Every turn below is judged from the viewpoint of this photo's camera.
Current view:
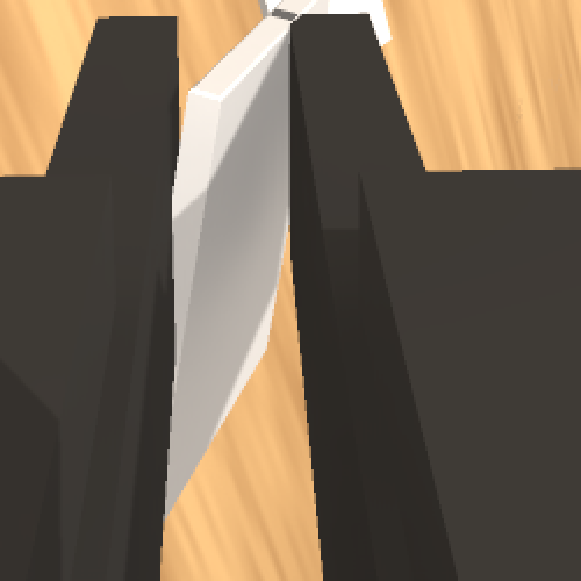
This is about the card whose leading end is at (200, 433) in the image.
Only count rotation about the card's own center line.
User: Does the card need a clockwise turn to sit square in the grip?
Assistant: no
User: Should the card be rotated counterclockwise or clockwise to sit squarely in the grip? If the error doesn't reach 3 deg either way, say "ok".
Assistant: counterclockwise
